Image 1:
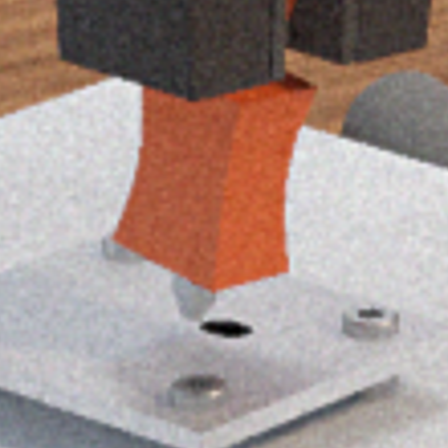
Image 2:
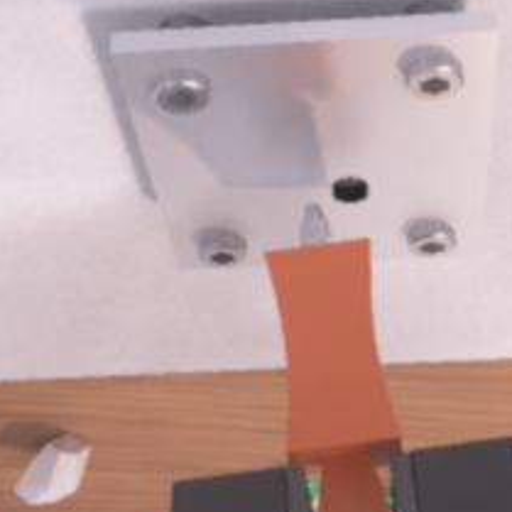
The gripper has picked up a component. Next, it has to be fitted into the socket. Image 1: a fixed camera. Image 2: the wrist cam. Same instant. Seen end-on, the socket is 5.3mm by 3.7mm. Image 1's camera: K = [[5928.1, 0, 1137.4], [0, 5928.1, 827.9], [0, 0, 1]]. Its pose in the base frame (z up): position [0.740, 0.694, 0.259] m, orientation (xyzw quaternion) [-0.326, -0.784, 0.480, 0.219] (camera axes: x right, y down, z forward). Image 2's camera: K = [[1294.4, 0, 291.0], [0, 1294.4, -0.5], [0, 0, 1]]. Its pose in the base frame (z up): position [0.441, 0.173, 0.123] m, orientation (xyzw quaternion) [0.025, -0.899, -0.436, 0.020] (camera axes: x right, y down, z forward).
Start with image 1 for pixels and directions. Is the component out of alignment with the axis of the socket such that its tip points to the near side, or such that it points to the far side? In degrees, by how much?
Far side, 2°
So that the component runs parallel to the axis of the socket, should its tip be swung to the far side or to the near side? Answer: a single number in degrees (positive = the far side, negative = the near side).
-2
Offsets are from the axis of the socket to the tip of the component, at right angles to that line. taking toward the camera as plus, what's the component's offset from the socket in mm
+2.3 mm
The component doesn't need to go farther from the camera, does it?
Yes, it does.
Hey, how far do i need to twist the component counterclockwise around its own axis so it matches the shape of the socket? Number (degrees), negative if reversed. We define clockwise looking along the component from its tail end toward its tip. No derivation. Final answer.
0
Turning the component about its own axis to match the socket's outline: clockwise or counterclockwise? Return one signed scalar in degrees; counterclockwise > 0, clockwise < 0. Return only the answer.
0
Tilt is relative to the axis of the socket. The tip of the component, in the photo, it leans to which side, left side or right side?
left
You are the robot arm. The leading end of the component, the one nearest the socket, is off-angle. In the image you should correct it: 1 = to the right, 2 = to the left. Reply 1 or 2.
1
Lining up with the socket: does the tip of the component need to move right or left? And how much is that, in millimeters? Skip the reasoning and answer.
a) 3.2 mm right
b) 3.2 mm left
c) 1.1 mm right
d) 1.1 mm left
a
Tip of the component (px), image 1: x=191, y=317
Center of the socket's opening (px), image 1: x=226, y=328
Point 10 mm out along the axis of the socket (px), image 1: x=222, y=225
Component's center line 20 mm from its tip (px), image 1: x=221, y=114
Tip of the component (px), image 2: x=312, y=207
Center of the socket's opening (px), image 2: x=350, y=190
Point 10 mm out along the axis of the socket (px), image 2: x=354, y=281
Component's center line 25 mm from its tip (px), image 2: x=347, y=467
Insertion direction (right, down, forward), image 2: [-0.01, -0.79, 0.62]
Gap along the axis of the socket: 2.0 mm
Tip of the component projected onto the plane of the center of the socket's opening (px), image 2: x=311, y=189
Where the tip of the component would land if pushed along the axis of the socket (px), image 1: x=192, y=338
